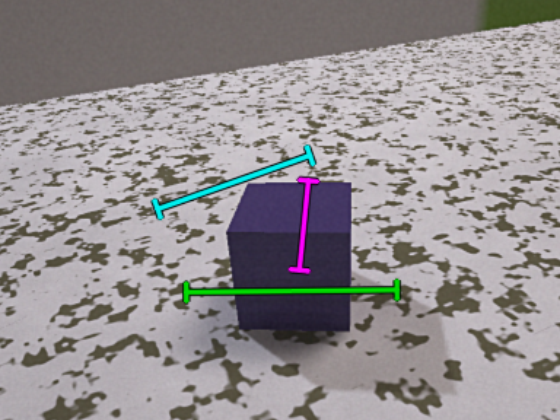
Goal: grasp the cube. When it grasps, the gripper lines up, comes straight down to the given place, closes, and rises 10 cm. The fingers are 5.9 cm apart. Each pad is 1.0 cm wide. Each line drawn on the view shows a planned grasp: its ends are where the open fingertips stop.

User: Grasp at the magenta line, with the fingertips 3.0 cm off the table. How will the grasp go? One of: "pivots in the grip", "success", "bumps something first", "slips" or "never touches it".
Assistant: success
